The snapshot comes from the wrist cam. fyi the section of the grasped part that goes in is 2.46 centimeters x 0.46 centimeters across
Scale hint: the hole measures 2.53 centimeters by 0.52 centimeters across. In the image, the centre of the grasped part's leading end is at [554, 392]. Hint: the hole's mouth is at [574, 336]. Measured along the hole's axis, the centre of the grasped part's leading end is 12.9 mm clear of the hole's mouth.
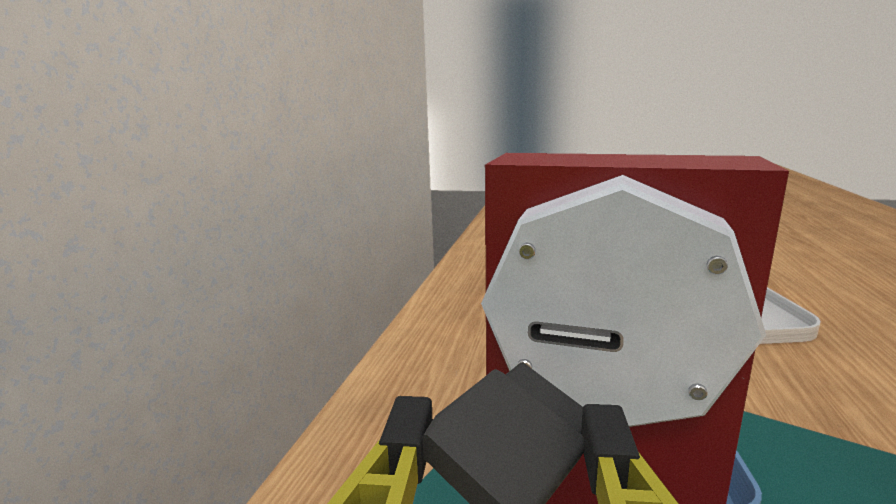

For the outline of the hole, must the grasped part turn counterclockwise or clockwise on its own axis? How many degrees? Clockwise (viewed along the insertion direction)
20° counterclockwise
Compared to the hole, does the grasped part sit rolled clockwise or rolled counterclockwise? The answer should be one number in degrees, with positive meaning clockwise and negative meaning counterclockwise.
20
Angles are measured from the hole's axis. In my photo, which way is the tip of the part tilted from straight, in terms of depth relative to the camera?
Toward the camera
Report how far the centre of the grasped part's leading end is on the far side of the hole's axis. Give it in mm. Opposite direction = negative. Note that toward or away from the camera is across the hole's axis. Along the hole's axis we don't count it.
11.4
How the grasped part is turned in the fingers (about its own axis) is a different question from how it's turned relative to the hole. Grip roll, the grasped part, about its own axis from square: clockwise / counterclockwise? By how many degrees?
19° clockwise
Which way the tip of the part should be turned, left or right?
It should be turned to the left.
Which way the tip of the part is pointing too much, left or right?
It points too much to the right.
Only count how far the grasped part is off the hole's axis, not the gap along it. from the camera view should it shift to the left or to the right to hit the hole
to the right
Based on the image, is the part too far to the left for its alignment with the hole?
Yes
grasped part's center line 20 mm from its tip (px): [514, 432]
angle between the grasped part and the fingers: 34°
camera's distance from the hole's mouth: 14.6 cm
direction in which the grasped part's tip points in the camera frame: [0.64, -0.28, 0.72]
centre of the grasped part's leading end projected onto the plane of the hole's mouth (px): [560, 368]
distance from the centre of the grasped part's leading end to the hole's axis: 11.5 mm
